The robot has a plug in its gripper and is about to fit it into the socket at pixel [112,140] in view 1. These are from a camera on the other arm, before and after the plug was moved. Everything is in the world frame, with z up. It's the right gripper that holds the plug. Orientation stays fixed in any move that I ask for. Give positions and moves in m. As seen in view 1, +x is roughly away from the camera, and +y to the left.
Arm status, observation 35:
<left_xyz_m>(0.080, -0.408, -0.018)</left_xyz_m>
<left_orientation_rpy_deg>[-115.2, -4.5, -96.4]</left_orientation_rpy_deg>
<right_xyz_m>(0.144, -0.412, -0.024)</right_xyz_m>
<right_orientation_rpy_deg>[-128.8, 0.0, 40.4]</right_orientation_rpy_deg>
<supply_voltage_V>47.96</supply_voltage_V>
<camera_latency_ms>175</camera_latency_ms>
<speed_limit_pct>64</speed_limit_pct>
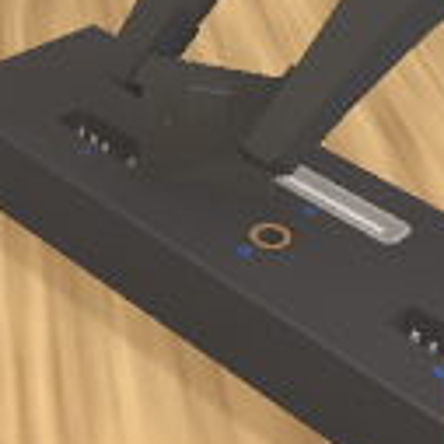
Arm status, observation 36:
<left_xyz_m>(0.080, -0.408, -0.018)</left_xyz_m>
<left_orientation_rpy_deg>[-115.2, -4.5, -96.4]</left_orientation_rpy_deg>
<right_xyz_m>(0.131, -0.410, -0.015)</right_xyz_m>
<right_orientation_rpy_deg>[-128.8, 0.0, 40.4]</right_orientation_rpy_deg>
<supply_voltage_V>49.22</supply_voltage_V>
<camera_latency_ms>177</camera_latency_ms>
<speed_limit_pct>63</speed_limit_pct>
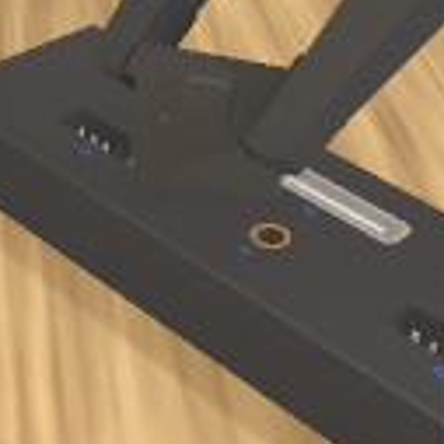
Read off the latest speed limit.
63%

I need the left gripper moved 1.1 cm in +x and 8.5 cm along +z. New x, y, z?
(0.091, -0.408, 0.067)
